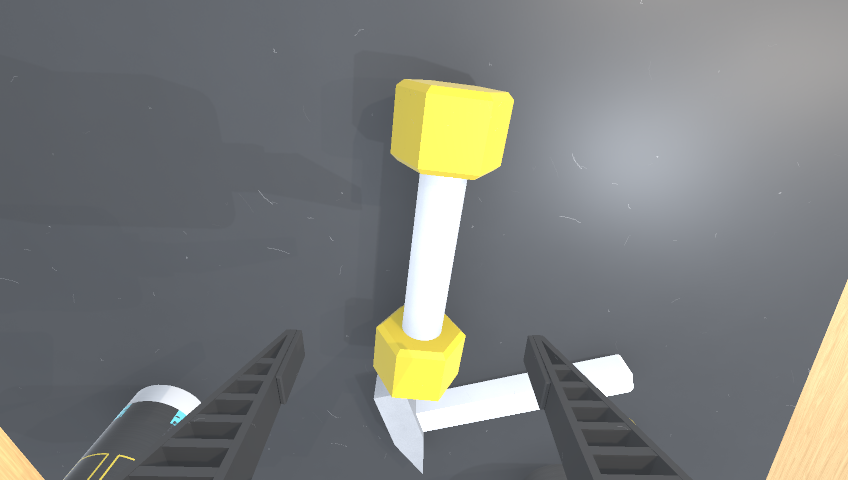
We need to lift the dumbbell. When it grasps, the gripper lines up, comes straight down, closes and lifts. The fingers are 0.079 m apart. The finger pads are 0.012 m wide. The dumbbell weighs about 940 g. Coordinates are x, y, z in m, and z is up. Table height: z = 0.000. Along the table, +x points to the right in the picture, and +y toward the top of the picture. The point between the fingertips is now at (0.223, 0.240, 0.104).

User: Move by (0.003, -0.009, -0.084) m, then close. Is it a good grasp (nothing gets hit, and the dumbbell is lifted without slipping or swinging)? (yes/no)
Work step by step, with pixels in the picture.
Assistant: Open fingertips: (354, 255) and (493, 259)
Their height above the table: 0.019 m
Way in: clear.
The fingers overlap it by 0.016 m from their tips.
Width at the pads: 0.024 m
Once gripped, the pads press on it about 5° from head-on.
Weight: about 940 g
Center of mass: (432, 254), 0.004 m horizontally from the middle of where it's gripped
The pads can hold that.
Answer: yes
